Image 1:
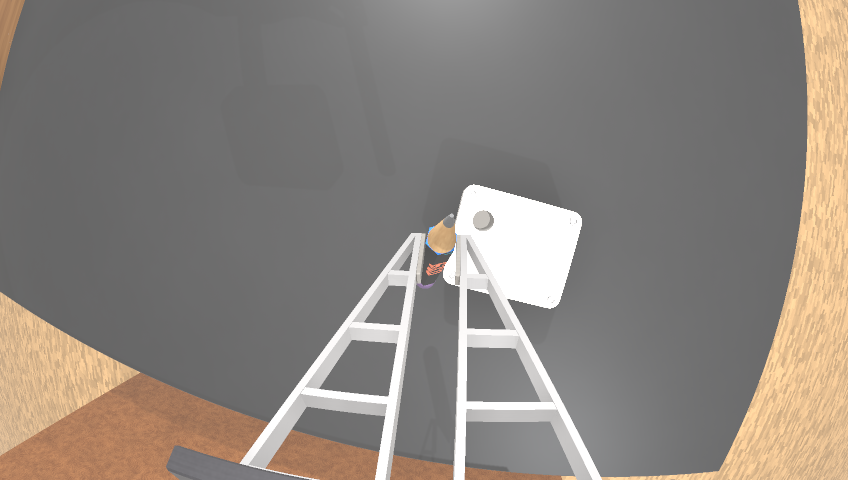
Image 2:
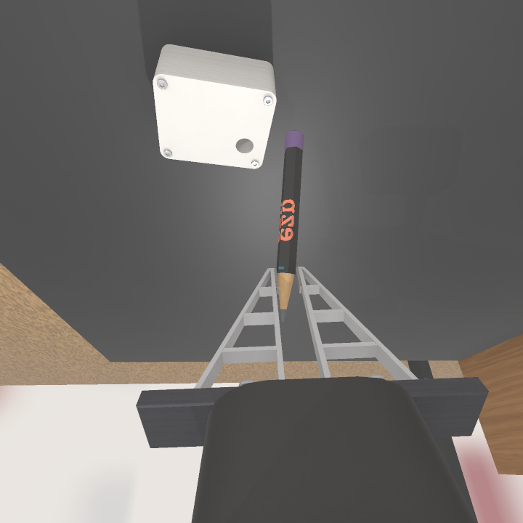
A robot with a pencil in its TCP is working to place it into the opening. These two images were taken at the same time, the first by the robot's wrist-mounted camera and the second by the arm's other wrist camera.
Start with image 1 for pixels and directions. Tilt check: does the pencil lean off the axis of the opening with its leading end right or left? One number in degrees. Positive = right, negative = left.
-8

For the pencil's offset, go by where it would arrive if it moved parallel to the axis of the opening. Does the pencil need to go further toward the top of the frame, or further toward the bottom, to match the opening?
Further toward the top

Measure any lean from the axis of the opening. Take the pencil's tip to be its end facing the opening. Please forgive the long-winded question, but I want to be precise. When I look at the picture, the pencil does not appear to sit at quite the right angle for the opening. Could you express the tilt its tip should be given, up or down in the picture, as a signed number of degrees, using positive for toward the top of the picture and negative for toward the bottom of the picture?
+20°

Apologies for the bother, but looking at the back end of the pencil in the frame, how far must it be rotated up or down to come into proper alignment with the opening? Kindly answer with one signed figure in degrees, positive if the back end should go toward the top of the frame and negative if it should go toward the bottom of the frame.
-20°

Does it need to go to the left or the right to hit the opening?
right

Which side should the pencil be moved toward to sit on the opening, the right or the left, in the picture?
right

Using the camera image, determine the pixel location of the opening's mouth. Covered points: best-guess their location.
(483, 220)

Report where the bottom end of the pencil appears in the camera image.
(424, 278)

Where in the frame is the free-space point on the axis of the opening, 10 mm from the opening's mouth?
(484, 221)

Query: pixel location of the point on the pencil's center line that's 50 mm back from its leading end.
(433, 259)

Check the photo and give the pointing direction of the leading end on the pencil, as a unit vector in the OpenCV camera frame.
[-0.06, 0.25, 0.97]

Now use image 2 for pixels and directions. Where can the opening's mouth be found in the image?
(244, 146)

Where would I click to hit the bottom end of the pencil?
(294, 134)

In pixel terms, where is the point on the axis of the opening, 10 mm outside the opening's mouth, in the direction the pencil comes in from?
(244, 155)

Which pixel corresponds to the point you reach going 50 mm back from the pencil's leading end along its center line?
(289, 215)

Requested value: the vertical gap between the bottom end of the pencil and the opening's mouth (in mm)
31 mm

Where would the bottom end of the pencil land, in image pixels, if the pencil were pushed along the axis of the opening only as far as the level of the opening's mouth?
(290, 104)

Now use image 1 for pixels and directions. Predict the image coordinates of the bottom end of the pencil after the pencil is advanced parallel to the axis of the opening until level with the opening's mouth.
(428, 268)

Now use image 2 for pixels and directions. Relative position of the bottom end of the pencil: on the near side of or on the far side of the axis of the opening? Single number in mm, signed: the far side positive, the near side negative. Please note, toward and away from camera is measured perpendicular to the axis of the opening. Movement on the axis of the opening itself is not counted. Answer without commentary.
-29

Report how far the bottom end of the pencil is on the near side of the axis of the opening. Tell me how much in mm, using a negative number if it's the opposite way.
+29

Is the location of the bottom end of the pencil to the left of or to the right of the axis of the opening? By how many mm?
Right, 33 mm
